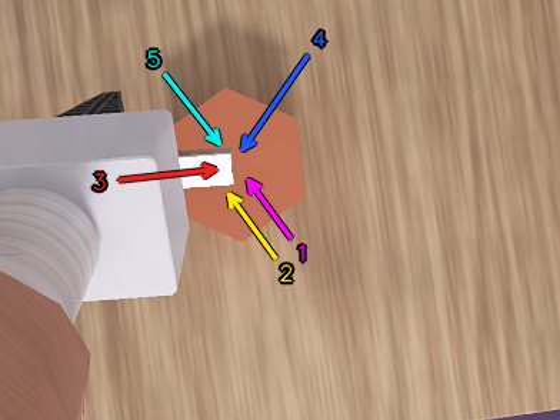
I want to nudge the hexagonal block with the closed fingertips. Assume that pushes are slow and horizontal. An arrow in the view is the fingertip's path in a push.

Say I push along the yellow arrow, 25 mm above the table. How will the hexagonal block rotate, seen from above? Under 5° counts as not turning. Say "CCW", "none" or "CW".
CW
